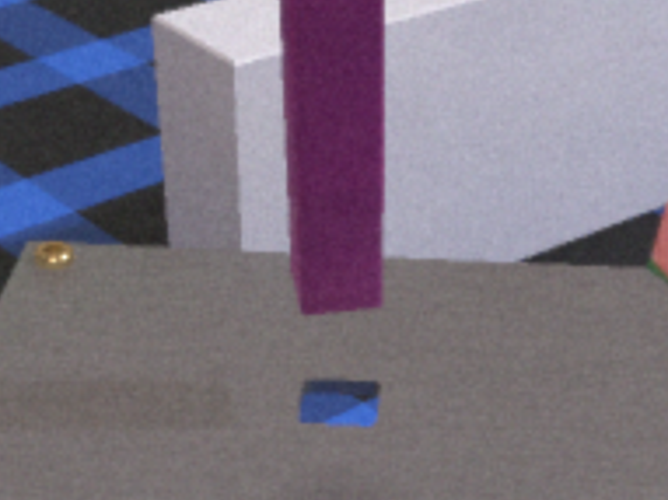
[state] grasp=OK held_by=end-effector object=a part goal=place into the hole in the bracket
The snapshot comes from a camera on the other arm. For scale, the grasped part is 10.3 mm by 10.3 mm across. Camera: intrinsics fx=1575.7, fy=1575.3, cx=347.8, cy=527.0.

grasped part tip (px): x=336, y=286
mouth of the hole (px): x=338, y=401
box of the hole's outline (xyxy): [295, 378, 381, 426]
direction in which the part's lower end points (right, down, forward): [0.01, 0.69, 0.72]
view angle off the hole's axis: 56 degrees
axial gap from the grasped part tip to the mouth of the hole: 19 mm
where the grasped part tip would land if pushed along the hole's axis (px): x=336, y=414
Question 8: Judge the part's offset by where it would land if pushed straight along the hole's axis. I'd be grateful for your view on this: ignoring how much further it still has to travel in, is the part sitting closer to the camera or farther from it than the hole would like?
closer
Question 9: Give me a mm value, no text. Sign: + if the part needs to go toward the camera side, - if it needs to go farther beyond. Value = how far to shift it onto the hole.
-3
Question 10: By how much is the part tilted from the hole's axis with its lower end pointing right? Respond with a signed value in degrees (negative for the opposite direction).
+1
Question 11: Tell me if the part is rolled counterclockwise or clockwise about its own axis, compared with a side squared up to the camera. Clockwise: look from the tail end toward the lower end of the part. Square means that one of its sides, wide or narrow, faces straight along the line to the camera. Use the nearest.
counterclockwise
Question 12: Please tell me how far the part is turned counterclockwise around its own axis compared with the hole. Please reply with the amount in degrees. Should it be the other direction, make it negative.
+14
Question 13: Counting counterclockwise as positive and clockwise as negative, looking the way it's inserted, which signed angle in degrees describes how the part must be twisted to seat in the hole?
-14°
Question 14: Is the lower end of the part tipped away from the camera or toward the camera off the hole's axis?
away
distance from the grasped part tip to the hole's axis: 3 mm
